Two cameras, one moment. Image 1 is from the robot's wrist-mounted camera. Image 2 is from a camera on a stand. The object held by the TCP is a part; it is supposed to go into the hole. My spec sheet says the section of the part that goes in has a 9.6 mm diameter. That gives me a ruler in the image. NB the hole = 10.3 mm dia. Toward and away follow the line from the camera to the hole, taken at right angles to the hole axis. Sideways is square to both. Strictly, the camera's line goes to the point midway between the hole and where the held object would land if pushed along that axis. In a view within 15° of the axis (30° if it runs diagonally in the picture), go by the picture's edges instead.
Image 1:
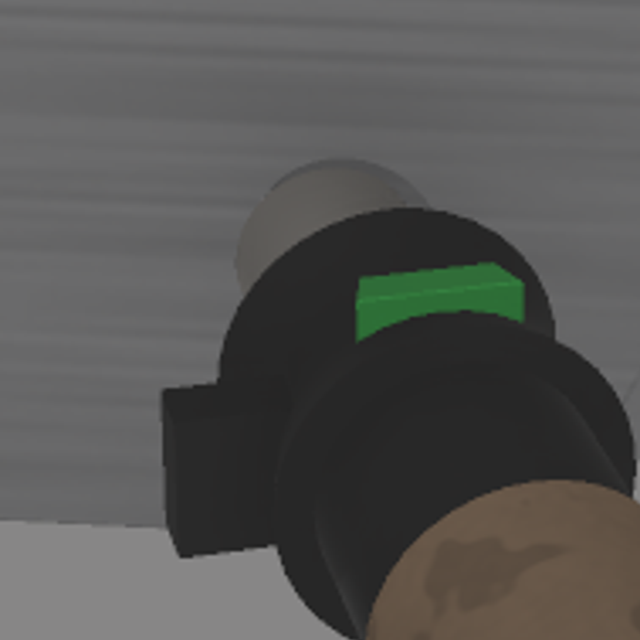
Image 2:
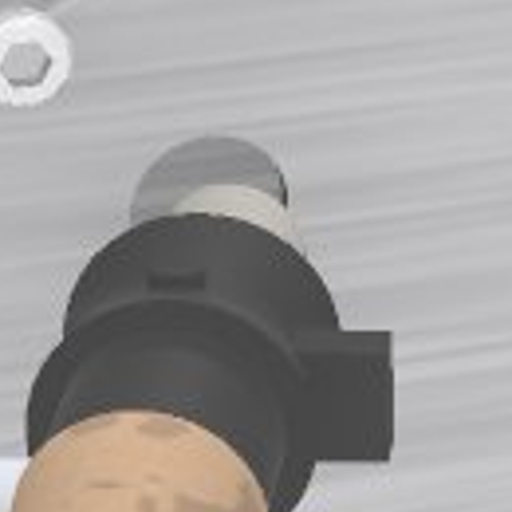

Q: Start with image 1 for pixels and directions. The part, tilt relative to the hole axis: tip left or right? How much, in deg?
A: 20° left

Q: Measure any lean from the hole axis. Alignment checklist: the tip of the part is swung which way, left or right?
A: left

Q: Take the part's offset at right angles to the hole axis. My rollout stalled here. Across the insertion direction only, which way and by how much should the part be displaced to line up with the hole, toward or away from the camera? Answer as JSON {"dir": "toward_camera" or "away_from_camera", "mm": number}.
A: {"dir": "away_from_camera", "mm": 1}

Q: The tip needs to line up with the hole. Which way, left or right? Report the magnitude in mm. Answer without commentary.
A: 1 mm right

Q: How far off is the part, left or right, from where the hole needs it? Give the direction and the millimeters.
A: 1 mm left
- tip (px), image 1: [324, 249]
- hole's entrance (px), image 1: [346, 248]
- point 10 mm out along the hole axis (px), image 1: [321, 333]
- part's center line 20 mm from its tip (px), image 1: [423, 433]
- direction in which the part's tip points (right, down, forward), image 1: [-0.26, -0.41, 0.87]
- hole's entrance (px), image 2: [209, 210]
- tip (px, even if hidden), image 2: [232, 250]
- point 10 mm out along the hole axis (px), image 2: [245, 272]
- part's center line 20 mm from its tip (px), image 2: [186, 389]
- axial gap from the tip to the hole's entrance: 3 mm
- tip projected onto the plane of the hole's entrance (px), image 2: [220, 230]
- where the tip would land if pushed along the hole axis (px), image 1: [333, 222]
